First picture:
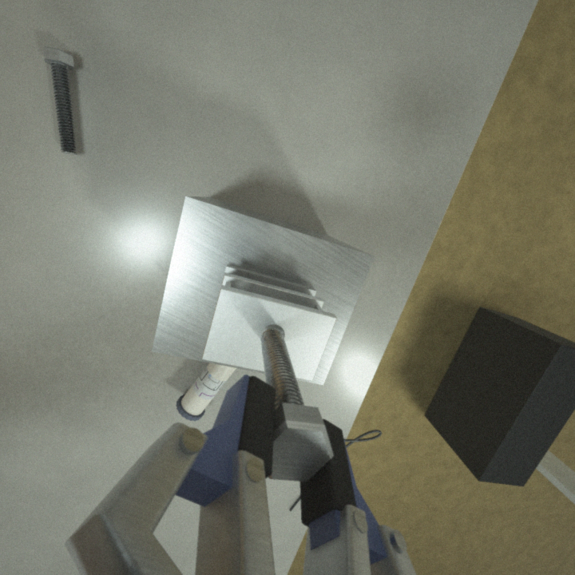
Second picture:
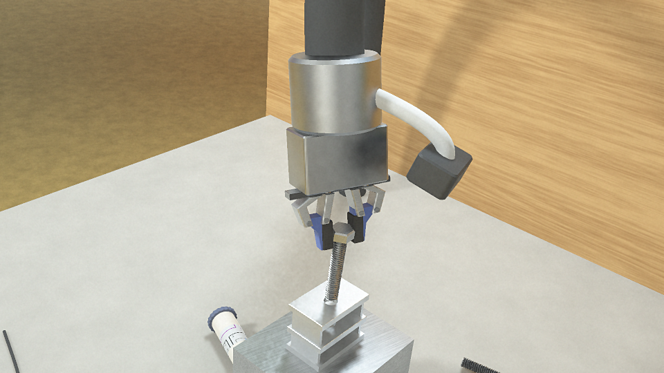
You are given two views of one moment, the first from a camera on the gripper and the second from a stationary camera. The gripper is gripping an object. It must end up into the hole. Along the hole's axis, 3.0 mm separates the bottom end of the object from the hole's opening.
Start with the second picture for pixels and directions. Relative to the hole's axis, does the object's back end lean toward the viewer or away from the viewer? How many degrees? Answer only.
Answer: Toward, 1°

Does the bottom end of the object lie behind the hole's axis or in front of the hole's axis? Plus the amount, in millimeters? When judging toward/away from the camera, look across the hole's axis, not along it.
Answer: Behind, 0.7 mm

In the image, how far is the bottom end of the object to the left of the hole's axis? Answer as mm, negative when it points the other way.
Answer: -0.2

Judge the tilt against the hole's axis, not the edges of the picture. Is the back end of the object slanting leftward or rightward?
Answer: It slants rightward.

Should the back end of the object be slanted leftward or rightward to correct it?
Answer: It should be slanted leftward.
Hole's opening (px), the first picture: (273, 335)
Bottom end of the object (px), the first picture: (272, 338)
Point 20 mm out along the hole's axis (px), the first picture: (277, 354)
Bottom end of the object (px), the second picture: (331, 297)
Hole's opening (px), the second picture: (330, 300)
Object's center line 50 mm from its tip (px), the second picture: (338, 252)
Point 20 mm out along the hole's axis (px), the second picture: (332, 282)
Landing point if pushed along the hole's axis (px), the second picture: (331, 300)
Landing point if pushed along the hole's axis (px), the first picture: (271, 335)
